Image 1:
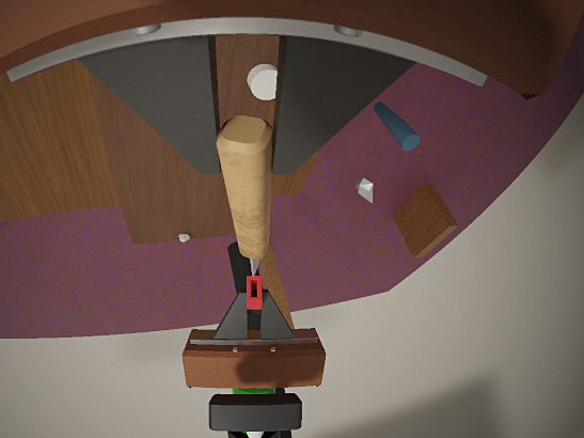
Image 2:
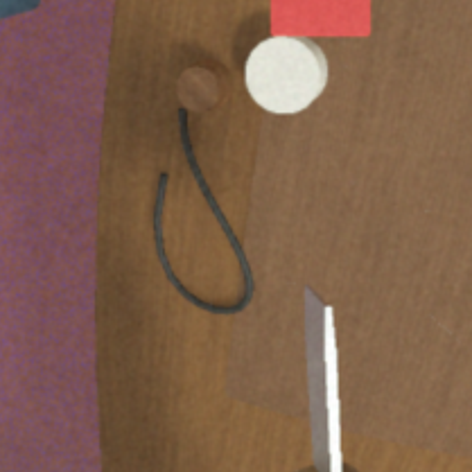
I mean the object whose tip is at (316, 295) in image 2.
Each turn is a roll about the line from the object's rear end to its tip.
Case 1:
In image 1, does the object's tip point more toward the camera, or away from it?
Away
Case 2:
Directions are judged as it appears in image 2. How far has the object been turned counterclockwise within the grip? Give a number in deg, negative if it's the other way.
19
